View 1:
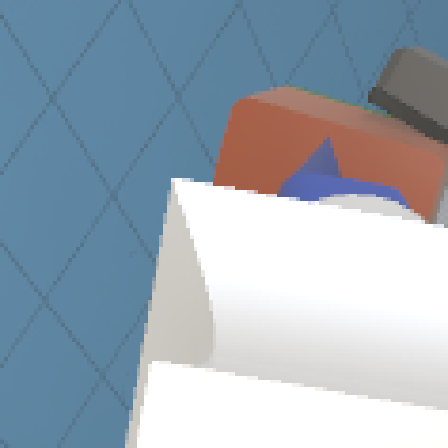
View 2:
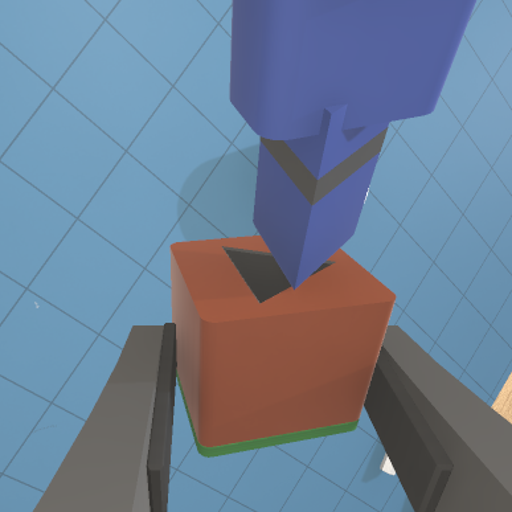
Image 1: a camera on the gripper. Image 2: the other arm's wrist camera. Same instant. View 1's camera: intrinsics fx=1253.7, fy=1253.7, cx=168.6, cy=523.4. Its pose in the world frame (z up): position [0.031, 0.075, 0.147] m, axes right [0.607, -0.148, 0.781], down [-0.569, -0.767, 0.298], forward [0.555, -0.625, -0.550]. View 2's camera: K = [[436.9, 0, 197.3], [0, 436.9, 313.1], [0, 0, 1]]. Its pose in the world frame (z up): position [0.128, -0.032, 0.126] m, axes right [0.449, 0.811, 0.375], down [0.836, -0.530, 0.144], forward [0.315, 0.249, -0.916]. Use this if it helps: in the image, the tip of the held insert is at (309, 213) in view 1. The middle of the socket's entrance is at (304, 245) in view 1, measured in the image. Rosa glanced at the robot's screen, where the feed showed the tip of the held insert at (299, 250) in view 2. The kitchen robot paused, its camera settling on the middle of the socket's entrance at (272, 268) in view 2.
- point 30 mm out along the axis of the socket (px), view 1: (254, 292)
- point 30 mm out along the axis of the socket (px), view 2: (296, 61)
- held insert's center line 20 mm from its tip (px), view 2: (322, 134)
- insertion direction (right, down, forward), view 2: [-0.01, 0.84, 0.55]
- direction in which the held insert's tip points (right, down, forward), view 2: [0.02, 0.65, 0.76]
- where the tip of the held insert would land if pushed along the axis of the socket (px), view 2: (297, 265)
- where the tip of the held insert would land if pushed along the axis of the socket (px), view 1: (313, 210)
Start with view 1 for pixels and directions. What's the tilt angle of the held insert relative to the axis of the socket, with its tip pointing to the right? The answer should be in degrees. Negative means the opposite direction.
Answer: -14
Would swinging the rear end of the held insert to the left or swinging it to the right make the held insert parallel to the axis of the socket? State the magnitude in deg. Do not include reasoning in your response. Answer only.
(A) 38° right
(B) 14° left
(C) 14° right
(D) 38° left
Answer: B
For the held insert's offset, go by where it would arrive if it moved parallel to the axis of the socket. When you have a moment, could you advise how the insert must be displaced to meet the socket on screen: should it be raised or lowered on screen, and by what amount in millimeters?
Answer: Lowered, 4.4 mm
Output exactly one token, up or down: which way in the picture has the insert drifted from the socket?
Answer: up
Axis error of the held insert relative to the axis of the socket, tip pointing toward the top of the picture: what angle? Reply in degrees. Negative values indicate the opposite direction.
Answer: 9
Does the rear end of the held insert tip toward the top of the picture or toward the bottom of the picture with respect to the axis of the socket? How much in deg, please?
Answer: 9° down
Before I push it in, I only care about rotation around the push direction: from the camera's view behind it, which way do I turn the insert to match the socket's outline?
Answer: Clockwise
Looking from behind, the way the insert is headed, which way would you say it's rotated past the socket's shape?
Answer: Counterclockwise.
